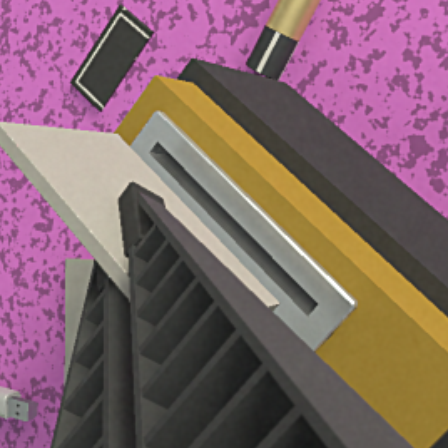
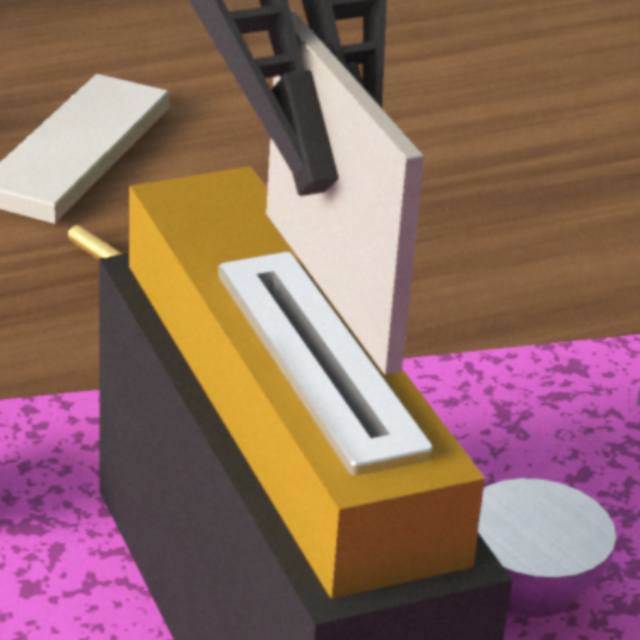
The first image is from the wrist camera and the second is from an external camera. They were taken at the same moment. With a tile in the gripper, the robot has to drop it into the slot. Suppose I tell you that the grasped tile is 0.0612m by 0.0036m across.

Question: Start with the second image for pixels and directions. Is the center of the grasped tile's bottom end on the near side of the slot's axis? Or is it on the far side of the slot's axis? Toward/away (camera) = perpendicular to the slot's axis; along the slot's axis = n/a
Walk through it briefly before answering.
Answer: The second image: leading end at [330, 289], slot at [319, 349]
The first image: leading end at [188, 217], slot at [227, 222]
Let g be the gap along the axis, d the offset away from the second image's camera, and s the offset to the right in the second image
s ≈ 1.3 mm
In the second image it looks 12.4 mm out along the axis: 0.82 g + 0.57 d = 12.4
In the first image it looks -1.9 mm across the axis (down is positive): 0.95 d + 0.31 s = -1.9
Solving: g = 16.8 mm, d = -2.4 mm
=> Near side

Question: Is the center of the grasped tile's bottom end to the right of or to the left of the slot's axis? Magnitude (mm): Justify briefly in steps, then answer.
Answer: Leading end at [330, 289], slot at [319, 349]
Gap along the axis ≈ 16.9 mm
Pushed straight in, it lands at [325, 357]
Its miss has a component of 6.2 px right
Scale that way ≈ 4.85 px/mm
Offset = 6.2 / 4.85 = 1.3 mm
=> 1.3 mm right

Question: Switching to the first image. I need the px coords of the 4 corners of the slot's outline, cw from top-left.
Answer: [157, 141], [318, 304], [307, 316], [148, 152]

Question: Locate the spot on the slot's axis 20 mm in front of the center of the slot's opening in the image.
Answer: [190, 225]

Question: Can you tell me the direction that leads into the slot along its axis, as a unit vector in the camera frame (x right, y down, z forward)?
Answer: [0.59, 0.09, 0.81]

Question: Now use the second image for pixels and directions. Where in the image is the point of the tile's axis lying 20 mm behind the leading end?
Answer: [336, 203]

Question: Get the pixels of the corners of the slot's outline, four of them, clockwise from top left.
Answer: [255, 273], [274, 270], [391, 434], [370, 439]

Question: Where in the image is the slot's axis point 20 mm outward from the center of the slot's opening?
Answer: [325, 268]

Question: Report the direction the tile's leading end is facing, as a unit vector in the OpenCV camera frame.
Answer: [-0.01, 0.82, 0.57]

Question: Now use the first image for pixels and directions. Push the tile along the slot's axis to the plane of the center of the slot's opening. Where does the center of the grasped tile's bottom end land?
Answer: [220, 215]

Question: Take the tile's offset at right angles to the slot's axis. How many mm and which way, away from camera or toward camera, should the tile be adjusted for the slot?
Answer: 2.0 mm toward the camera.

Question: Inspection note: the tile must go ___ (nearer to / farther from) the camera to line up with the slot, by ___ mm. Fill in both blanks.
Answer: Nearer to, 2.0 mm
